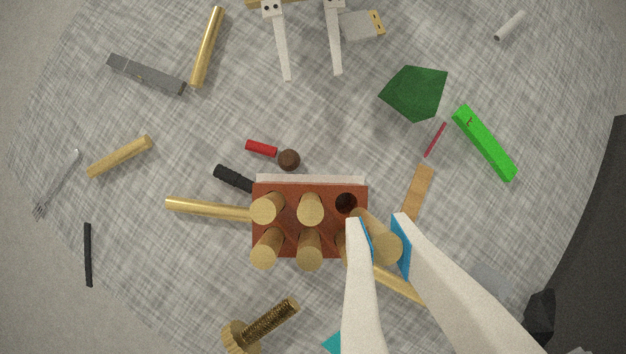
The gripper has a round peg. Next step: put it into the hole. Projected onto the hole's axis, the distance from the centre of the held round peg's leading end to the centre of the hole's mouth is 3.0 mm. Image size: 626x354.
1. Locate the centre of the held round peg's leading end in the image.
(359, 217)
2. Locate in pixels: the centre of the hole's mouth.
(346, 203)
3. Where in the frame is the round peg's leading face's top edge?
(359, 207)
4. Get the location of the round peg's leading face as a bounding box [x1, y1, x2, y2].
[349, 207, 369, 227]
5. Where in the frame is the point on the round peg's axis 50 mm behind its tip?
(369, 229)
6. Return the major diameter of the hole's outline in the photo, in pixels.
23 px
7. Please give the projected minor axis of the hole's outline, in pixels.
22 px
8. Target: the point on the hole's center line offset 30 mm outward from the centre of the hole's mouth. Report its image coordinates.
(351, 208)
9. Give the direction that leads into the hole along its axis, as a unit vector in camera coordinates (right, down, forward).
[-0.01, -0.01, 1.00]
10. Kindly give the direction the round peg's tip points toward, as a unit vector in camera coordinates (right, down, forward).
[0.03, -0.02, 1.00]
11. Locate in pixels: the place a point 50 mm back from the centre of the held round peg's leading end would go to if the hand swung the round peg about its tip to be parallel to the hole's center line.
(372, 229)
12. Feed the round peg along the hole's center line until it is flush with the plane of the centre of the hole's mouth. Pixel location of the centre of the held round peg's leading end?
(358, 216)
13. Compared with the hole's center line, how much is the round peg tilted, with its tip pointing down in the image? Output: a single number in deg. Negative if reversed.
0
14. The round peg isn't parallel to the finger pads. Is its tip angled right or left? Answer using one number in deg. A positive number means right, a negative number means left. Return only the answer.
2
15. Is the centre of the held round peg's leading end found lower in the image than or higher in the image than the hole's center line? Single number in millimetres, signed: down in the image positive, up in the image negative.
10.5
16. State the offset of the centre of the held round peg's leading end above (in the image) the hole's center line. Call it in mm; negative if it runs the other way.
-10.5
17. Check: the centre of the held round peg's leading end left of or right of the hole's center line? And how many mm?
Right, 9.8 mm
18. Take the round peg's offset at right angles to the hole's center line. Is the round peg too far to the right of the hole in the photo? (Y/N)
Y
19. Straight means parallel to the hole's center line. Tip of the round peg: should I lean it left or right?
Left.
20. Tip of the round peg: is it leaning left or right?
Right.
